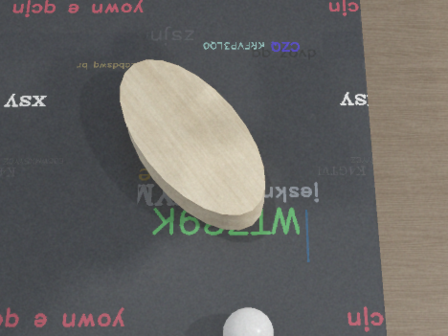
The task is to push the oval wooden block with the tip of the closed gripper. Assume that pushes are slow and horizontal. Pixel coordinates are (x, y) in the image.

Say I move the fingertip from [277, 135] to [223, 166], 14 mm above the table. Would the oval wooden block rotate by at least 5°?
Yes.
